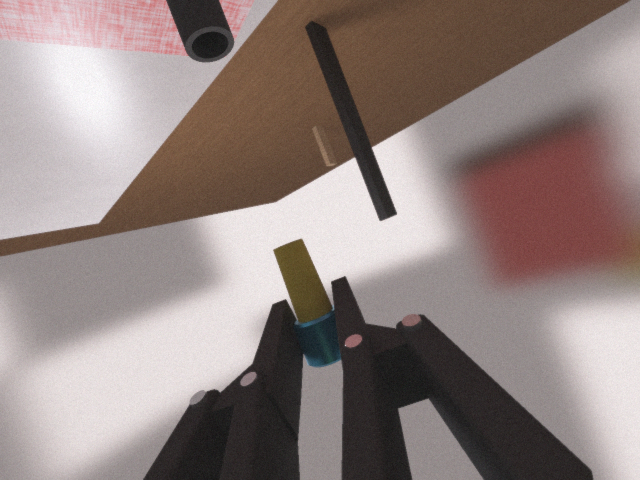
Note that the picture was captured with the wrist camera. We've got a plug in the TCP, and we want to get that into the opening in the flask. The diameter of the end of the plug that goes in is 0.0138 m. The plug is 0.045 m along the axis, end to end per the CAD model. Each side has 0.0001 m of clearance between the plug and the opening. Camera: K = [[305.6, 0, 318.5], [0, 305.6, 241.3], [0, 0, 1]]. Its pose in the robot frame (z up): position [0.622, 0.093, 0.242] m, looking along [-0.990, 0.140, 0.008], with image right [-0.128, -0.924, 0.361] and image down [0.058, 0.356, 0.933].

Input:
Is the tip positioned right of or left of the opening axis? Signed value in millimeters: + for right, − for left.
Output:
+0.1
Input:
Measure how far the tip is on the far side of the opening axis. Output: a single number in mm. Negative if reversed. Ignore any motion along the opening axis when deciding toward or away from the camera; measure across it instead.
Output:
0.0
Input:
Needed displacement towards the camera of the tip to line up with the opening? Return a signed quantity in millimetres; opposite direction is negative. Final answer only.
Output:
0.0
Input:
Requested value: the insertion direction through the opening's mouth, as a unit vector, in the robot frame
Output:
[0.00, 0.00, -1.00]
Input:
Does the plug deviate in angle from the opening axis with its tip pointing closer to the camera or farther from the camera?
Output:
Farther
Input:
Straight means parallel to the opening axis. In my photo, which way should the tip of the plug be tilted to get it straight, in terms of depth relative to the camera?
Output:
Toward the camera
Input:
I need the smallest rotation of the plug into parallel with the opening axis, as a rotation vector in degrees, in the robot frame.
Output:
[-1, -2, 0]
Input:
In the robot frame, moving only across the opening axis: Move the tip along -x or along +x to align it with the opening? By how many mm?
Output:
0.0 mm
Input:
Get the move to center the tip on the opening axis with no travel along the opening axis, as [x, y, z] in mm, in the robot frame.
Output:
[0.0, 0.1, 0.0]
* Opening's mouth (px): (210, 45)
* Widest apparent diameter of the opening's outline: 37 px
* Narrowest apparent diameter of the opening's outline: 26 px
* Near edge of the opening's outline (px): (205, 32)
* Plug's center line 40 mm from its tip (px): (326, 342)
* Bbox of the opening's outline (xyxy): [191, 31, 228, 58]
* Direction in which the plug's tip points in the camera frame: [-0.37, -0.93, 0.03]
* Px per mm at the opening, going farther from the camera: 1.9
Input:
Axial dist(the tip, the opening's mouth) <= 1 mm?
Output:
No
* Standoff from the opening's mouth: 81.0 mm
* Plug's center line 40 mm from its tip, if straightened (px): (325, 341)
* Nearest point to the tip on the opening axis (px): (287, 244)
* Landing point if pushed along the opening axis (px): (210, 45)
